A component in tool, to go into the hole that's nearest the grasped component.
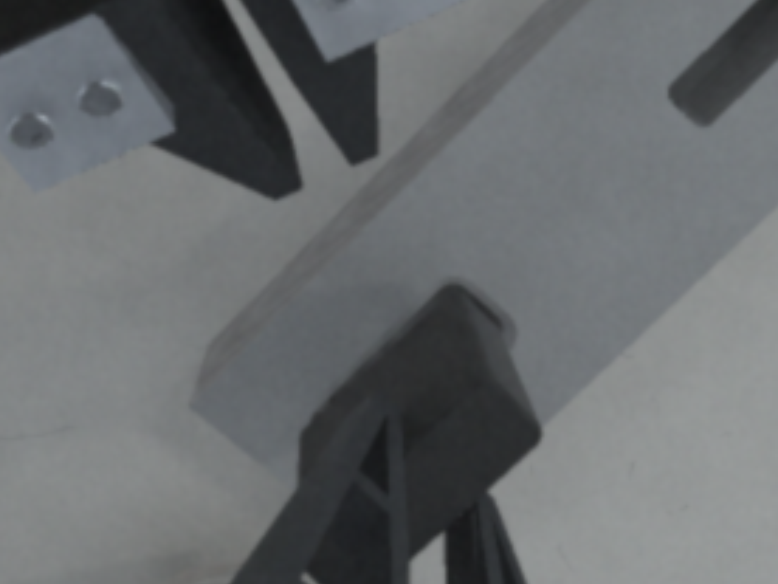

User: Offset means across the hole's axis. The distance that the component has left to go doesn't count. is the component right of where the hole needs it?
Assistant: no
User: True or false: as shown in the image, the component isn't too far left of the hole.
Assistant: False
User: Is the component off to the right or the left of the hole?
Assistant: It's off to the left.
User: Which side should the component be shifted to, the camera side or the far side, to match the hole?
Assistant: The far side, 4.4 mm.
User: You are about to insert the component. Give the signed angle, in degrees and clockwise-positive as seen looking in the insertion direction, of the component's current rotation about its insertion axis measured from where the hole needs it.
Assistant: +3.5°
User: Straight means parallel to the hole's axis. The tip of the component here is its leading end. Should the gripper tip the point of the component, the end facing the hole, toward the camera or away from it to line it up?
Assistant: Toward the camera
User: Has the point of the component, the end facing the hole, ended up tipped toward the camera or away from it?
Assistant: Away from it
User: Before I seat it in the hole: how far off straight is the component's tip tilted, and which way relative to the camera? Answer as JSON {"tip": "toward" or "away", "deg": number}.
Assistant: {"tip": "away", "deg": 5.1}
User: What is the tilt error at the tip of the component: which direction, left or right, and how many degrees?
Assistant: Left, 2.9°
